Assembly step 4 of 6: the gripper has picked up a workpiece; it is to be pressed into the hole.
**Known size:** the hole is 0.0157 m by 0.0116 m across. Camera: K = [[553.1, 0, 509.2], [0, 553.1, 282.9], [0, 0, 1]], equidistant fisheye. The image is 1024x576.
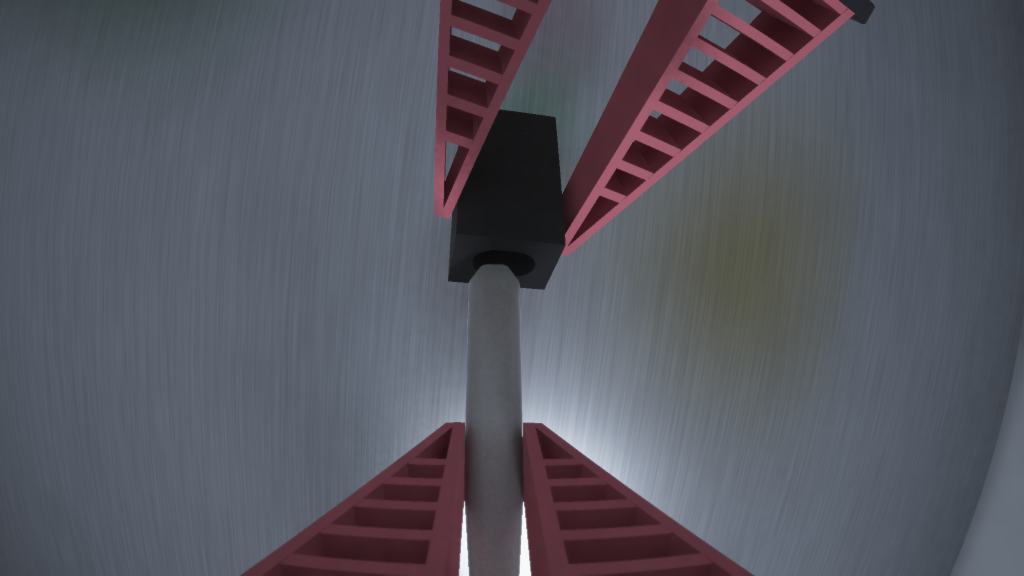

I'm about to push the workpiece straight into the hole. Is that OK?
Not yet. Turn the workpiece 8° clockwise, as seen from its back end. Shift the workpiece 2.2 mm right and 2.7 mm to the far side. Then push it straight in.

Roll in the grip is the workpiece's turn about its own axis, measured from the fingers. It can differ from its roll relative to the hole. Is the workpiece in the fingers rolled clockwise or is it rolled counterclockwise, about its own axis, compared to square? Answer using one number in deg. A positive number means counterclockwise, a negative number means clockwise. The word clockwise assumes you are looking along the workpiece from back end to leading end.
0
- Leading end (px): (494, 269)
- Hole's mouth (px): (503, 264)
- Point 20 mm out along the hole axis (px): (503, 338)
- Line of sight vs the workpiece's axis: 59°
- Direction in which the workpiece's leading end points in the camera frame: [-0.01, -0.87, 0.49]
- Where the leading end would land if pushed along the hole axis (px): (494, 258)
